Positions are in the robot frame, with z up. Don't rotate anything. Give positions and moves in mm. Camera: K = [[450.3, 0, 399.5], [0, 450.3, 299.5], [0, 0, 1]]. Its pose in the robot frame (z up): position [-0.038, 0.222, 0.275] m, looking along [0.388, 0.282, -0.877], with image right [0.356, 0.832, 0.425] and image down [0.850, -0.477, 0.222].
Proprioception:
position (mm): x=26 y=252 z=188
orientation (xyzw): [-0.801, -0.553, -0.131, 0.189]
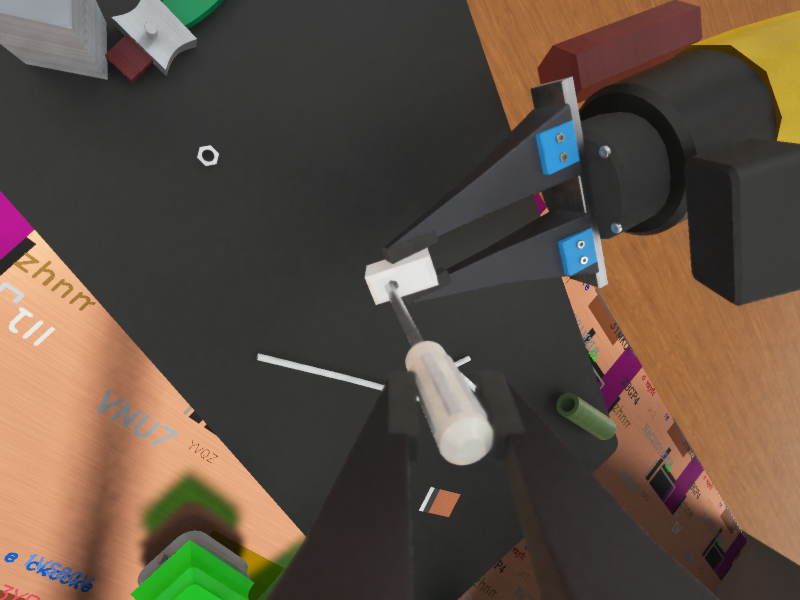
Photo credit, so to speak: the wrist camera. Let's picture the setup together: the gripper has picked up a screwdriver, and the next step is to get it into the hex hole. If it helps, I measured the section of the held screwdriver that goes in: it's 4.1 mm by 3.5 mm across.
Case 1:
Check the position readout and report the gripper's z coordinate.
188 mm

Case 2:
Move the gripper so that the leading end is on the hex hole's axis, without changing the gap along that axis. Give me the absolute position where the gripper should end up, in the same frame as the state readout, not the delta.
x=26 y=253 z=189
